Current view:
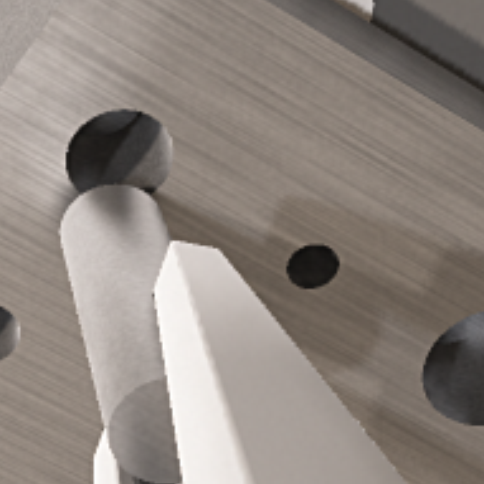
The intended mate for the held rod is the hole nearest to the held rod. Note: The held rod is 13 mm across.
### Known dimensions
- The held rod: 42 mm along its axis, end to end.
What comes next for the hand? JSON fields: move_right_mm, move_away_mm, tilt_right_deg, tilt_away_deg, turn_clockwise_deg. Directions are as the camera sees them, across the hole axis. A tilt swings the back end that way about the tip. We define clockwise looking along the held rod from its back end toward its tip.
{"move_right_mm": 3.6, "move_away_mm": -8.2, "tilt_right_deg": 0, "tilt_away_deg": 2, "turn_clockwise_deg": 0}
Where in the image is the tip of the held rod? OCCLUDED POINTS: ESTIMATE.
(112, 230)
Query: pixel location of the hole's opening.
(119, 158)
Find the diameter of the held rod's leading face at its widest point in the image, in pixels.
105
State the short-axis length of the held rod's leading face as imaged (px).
90
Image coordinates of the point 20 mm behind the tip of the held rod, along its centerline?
(137, 315)
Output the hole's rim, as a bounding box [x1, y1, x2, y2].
[65, 109, 173, 205]
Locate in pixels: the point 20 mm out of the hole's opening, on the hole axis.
(148, 240)
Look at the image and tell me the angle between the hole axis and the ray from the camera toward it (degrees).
29.2
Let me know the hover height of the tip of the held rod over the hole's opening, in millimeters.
2.4
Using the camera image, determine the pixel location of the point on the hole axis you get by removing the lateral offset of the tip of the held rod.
(122, 167)
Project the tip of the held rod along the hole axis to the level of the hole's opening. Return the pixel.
(109, 221)
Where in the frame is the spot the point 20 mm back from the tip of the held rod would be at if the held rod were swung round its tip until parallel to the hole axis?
(139, 319)
